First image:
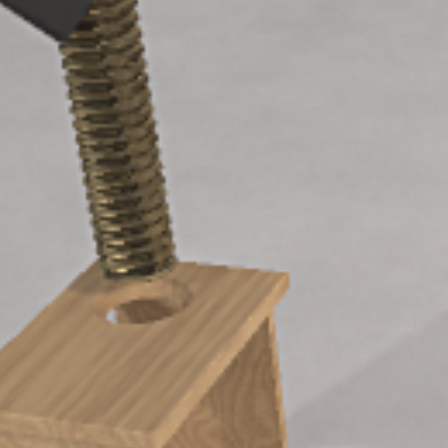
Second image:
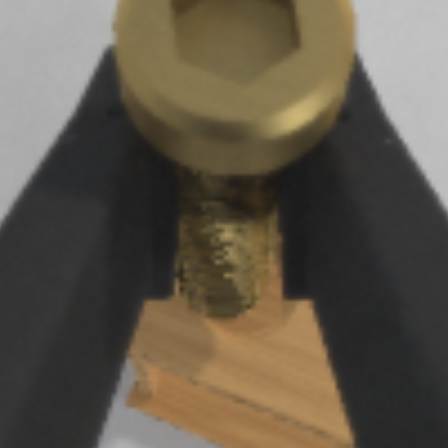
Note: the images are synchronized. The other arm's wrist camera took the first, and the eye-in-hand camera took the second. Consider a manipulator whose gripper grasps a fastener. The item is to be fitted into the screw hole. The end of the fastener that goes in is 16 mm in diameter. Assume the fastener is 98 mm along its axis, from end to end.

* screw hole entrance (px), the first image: [142, 299]
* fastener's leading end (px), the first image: [139, 268]
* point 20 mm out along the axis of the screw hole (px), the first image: [127, 208]
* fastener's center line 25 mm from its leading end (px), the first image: [119, 151]
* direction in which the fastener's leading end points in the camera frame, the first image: [0.05, 0.81, 0.59]
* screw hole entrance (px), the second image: [242, 285]
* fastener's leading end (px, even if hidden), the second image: [222, 277]
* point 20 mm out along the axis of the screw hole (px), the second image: [244, 252]
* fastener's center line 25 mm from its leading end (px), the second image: [224, 234]
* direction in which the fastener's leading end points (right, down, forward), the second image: [-0.01, 0.40, 0.92]
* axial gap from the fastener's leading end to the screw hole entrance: 5 mm
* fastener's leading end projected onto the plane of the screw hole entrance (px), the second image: [222, 285]
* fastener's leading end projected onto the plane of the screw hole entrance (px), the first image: [142, 292]

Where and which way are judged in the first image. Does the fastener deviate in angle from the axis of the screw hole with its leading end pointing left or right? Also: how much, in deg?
0°

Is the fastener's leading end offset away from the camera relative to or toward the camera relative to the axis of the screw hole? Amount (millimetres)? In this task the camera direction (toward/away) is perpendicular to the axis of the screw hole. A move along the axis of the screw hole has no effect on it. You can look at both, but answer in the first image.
away, 4 mm

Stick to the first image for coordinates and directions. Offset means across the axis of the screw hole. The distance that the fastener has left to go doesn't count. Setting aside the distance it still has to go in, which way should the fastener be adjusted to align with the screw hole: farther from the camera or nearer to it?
Nearer

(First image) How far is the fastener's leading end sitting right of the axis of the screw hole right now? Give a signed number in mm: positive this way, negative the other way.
0
